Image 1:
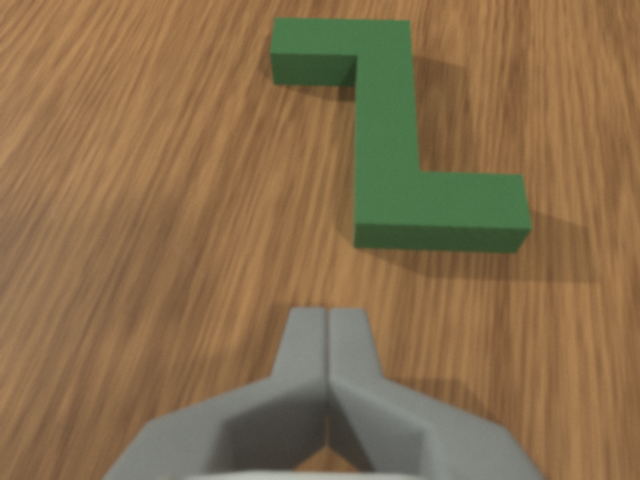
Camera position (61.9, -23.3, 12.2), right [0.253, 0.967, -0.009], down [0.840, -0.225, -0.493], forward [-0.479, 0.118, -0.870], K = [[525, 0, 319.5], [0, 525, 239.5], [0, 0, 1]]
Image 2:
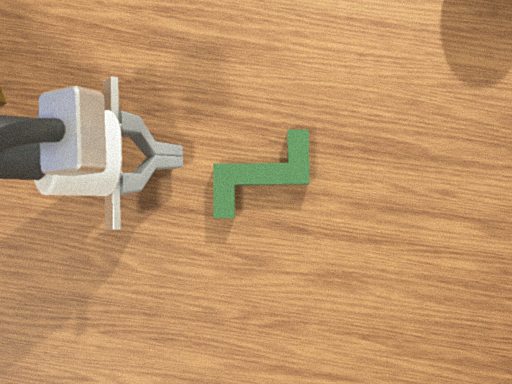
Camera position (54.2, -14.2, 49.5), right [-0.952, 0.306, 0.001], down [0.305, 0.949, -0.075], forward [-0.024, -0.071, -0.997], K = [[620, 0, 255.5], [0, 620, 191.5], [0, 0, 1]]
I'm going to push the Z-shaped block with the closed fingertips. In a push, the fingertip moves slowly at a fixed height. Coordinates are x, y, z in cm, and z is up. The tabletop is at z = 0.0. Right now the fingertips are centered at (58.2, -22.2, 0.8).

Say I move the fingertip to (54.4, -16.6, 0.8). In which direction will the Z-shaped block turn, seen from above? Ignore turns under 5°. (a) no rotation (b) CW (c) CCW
c
